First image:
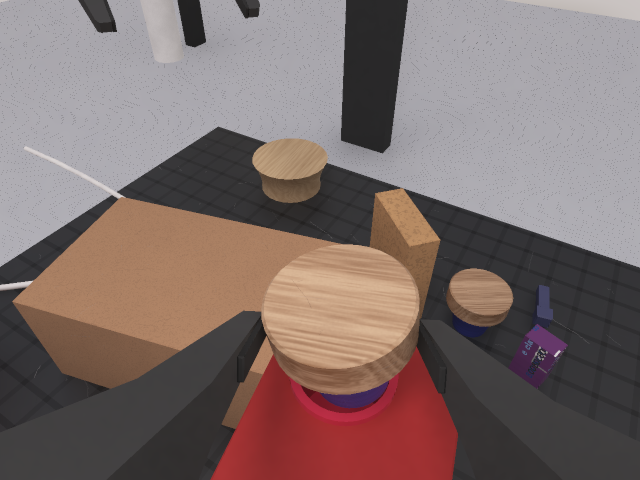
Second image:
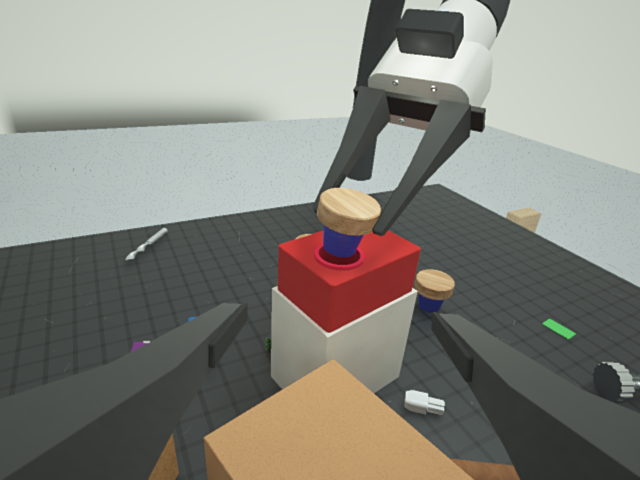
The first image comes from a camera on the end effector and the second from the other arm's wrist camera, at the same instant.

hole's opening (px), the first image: x=343, y=369
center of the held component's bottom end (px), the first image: x=351, y=372
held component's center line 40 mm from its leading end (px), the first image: x=339, y=300
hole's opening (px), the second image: x=339, y=253
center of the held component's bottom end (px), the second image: x=339, y=247
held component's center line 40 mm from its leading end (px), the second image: x=350, y=204
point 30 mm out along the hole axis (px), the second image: x=342, y=220
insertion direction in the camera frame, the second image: [-0.07, 0.87, 0.48]
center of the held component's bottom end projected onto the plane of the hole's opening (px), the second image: x=338, y=250
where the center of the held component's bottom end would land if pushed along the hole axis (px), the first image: x=351, y=377
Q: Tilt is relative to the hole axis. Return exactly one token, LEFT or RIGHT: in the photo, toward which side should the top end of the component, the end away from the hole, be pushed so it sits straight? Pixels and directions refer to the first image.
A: RIGHT
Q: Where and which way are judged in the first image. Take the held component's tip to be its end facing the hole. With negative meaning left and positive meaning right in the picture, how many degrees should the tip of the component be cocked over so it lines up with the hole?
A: -8°
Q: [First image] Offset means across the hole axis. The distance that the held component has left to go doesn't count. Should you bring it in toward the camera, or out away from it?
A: Out away from it
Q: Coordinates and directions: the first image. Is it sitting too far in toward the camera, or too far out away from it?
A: Too far in toward the camera
